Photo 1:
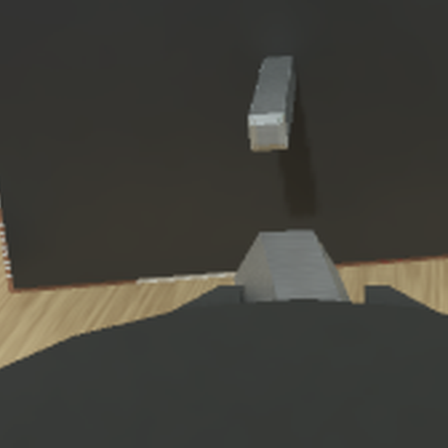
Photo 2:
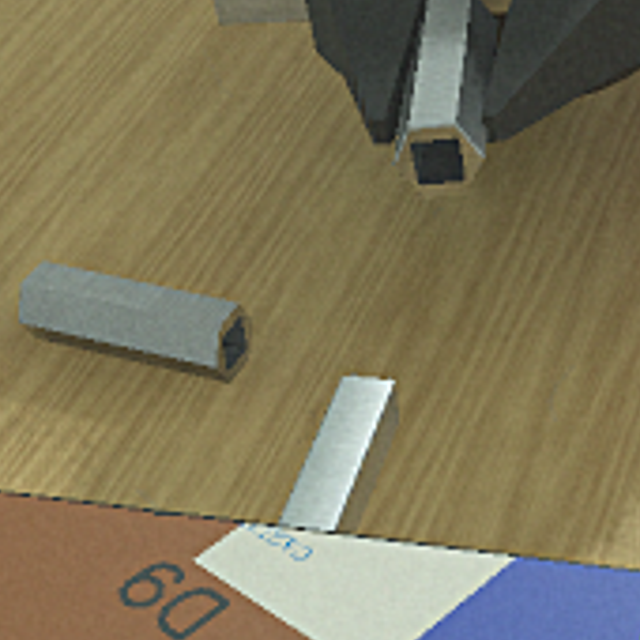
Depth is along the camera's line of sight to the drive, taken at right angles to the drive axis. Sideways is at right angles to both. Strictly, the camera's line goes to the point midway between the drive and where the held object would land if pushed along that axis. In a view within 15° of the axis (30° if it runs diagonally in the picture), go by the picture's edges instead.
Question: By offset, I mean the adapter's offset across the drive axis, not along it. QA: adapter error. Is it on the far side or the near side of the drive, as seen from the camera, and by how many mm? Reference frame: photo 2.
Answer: Far side, 3.9 mm
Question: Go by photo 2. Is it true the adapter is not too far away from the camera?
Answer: No
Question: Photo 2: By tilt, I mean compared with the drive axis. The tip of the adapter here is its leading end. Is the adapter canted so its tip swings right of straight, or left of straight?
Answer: Right
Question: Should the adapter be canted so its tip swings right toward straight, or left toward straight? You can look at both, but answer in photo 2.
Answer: Left
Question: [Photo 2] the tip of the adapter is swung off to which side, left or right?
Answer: right
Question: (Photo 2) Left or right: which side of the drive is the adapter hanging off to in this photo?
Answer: left
